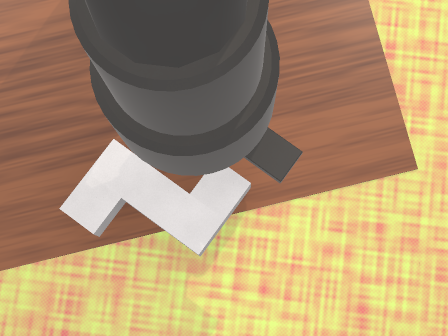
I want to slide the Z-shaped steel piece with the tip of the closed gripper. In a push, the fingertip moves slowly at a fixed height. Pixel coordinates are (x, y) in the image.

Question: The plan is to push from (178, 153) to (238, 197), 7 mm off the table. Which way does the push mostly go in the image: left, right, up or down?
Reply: right

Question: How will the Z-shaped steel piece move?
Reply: It slides, and turns clockwise by about 20° (seen from above).
